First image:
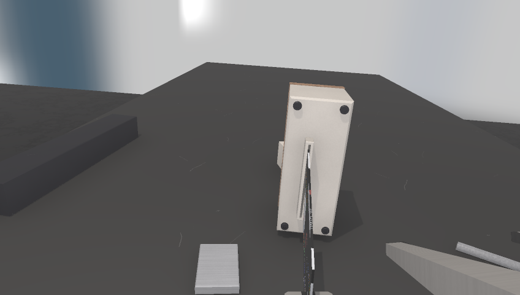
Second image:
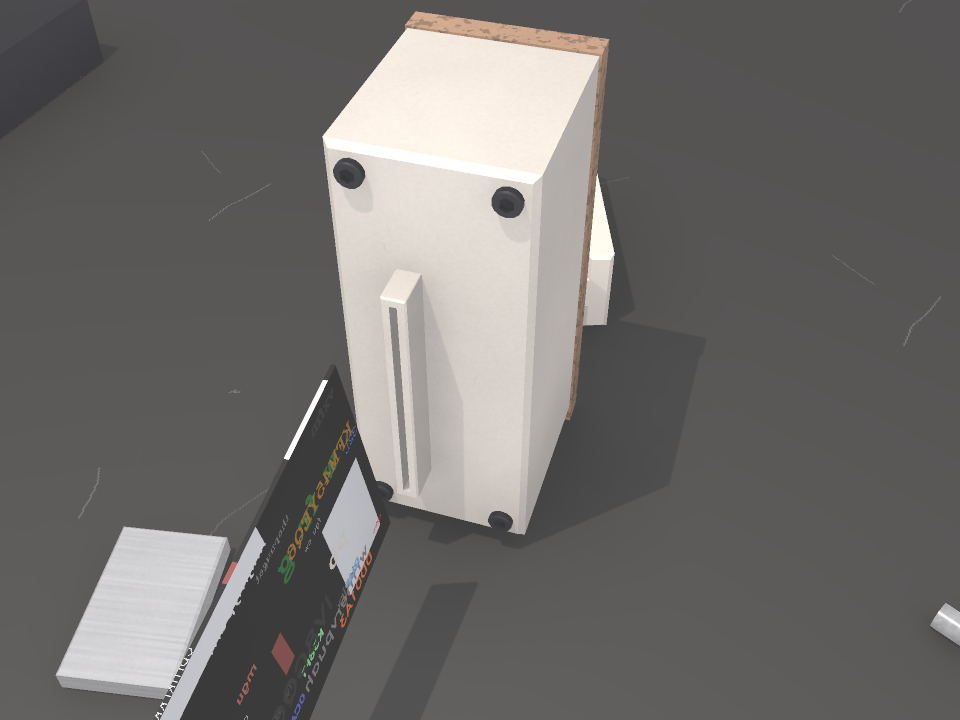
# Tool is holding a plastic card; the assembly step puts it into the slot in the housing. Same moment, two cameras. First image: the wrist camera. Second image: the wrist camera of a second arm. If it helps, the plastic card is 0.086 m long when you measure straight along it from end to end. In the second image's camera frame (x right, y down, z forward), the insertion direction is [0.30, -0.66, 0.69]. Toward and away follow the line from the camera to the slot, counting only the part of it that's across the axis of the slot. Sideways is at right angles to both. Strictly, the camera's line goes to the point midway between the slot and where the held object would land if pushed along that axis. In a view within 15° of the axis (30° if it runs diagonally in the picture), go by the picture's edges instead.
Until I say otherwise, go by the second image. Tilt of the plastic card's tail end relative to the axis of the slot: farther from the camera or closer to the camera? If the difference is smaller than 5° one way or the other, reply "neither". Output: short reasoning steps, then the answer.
If it were straight, the plastic card would be seen about 54° from end-on
It's seen about 62° from end-on
Its tail end leans 62 - 54 = 8° farther from the camera, so its leading end points closer to the camera
Answer: Farther
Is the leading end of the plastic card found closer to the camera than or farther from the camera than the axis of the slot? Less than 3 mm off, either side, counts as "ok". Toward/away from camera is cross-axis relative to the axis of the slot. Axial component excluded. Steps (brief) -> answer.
The second image: leading end at (364, 450), slot at (400, 407)
The first image: leading end at (305, 187), slot at (304, 183)
Let g be the gap along the axis, d the offset away from the second image's camera, and s the offset to the right in the second image
s ≈ -2.4 mm
In the second image it looks 10.5 mm out along the axis: 0.78 g + 0.63 d = 10.5
In the first image it looks 0.4 mm across the axis (right is positive): -0.53 d + 0.85 s = 0.4
Solving: g = 17.2 mm, d = -4.6 mm
Answer: Closer
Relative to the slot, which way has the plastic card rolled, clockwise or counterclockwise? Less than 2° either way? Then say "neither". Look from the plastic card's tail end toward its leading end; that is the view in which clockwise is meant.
Counterclockwise
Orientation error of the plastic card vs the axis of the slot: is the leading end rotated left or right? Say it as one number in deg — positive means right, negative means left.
-3
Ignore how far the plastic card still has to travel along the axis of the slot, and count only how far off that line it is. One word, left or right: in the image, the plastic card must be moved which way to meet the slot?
right
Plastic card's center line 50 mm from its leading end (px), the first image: (307, 248)
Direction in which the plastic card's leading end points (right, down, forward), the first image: [0.11, -0.49, 0.87]
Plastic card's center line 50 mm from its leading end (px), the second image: (253, 698)
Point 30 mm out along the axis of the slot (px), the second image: (343, 519)
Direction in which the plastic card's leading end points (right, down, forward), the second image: [0.30, -0.76, 0.57]
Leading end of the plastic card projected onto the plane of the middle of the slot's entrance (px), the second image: (396, 389)
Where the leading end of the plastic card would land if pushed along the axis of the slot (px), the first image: (304, 175)
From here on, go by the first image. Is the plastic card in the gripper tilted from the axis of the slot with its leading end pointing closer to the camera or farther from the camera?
Closer
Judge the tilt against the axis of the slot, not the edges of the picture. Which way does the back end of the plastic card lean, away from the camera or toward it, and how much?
Away from the camera, 9 degrees.
